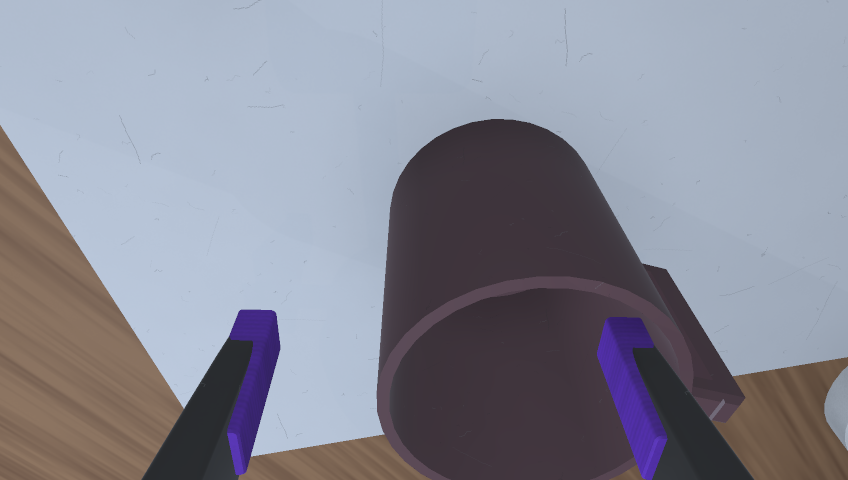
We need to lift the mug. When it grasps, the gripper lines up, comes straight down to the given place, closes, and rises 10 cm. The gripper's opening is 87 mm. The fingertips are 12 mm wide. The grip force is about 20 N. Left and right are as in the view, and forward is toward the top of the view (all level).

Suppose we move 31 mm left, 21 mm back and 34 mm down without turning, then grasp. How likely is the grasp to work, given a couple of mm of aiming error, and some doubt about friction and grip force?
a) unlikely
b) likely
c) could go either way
b

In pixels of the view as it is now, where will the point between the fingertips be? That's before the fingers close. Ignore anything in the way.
(342, 315)

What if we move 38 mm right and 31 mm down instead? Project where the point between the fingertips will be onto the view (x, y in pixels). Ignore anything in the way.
(559, 266)

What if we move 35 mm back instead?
(439, 422)

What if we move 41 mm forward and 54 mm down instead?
(436, 116)

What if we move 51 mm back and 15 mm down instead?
(437, 420)
